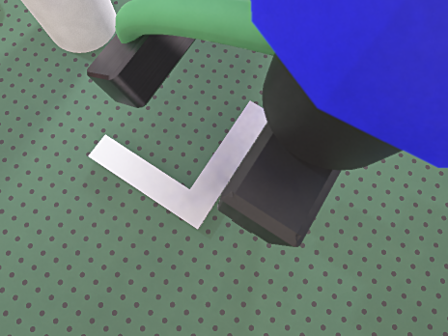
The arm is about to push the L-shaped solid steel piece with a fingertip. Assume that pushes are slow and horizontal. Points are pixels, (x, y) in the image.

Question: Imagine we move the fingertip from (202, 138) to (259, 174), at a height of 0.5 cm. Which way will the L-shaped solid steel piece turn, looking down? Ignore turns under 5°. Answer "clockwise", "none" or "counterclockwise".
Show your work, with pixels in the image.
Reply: In the image, it goes mostly right.
The center of mass is at (189, 168).
The push's line passes above the center of mass.
Pushing right, above the center of mass, turns it clockwise.
Answer: clockwise
